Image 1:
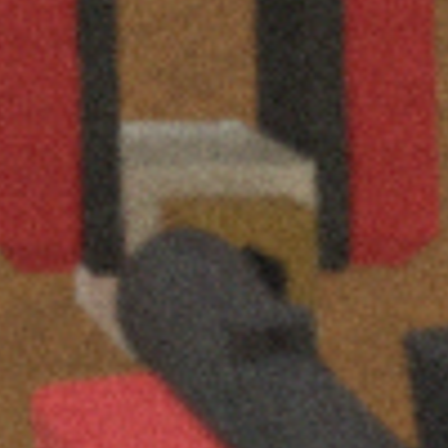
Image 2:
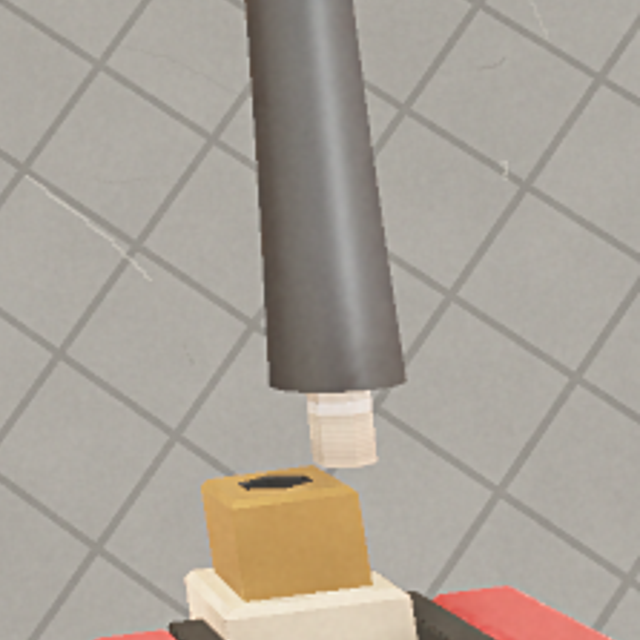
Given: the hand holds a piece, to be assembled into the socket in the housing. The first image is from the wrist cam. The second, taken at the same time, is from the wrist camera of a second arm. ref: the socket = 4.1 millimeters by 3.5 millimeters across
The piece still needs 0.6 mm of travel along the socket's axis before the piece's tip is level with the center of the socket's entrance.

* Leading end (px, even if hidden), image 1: (174, 289)
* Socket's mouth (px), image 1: (250, 284)
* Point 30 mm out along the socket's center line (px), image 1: (422, 419)
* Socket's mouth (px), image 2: (275, 482)
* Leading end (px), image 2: (344, 462)
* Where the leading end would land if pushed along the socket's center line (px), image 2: (346, 472)
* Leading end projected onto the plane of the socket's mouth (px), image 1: (171, 287)

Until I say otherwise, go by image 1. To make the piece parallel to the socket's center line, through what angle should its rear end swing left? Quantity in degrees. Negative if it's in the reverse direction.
-3

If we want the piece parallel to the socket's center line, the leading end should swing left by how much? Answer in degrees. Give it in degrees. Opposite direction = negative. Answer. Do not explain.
3

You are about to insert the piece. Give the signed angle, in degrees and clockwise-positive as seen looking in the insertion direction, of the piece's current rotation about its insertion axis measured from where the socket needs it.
-6°

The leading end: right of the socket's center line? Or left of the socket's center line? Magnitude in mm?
4.1 mm left
